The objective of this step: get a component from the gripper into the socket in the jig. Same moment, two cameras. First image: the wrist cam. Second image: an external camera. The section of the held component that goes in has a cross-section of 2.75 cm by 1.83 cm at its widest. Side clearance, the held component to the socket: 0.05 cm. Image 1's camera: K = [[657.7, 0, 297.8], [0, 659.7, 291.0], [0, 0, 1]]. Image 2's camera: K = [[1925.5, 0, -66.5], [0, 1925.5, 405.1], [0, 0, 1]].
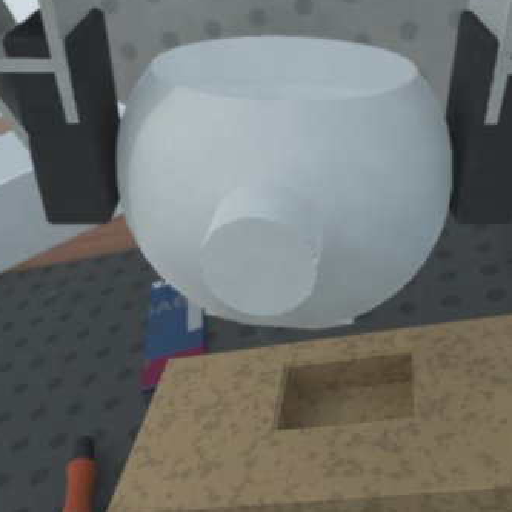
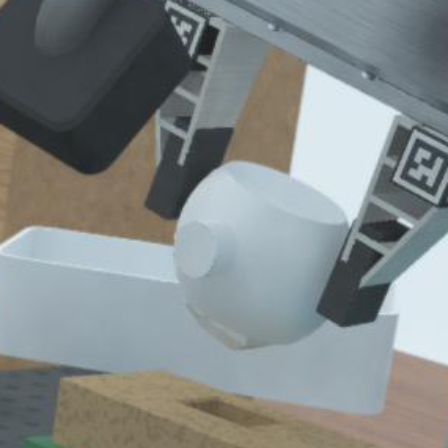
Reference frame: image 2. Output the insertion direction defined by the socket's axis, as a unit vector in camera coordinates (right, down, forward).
[-0.12, 0.96, 0.25]
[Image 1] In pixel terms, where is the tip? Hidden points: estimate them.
[284, 313]
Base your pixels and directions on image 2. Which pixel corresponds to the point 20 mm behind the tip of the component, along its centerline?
[250, 280]
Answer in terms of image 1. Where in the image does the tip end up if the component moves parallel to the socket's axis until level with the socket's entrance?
[309, 386]
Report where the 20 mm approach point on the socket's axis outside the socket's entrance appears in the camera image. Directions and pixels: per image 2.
[242, 347]
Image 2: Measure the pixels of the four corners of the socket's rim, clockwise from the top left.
[176, 401], [220, 396], [289, 421], [245, 426]
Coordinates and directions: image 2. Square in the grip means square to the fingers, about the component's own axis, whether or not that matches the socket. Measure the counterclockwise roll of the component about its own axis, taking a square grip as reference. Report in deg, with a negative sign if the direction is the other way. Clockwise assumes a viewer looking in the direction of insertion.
-6.6
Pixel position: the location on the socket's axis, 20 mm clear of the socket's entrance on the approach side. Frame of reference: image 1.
[323, 314]
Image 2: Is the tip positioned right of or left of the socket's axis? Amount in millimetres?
left, 5.1 mm
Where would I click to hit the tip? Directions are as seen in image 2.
[226, 338]
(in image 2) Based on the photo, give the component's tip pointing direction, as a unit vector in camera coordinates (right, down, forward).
[-0.28, 0.85, 0.43]
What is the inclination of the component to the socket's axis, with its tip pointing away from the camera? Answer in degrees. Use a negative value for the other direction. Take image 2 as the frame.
10.3
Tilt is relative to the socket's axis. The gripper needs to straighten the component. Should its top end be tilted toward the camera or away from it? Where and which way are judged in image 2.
away
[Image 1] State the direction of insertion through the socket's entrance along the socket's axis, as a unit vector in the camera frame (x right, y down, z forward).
[0.26, 0.79, 0.55]
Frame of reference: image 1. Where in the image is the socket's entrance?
[345, 387]
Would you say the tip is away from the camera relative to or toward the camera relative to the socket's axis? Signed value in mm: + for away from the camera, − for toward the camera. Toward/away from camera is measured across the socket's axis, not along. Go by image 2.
6.5
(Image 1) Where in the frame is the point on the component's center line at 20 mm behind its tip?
[283, 227]
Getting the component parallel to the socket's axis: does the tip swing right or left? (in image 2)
right
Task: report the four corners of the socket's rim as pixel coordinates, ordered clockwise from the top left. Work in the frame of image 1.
[287, 364], [411, 349], [413, 413], [275, 427]
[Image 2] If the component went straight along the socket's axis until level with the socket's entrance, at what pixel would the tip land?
[216, 403]
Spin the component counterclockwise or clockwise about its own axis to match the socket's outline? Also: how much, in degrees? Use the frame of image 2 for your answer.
clockwise, 1.1°
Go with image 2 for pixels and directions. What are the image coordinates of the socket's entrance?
[232, 411]
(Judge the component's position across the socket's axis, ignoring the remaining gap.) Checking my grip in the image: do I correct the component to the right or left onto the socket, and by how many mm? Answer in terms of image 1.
Right, 7.3 mm
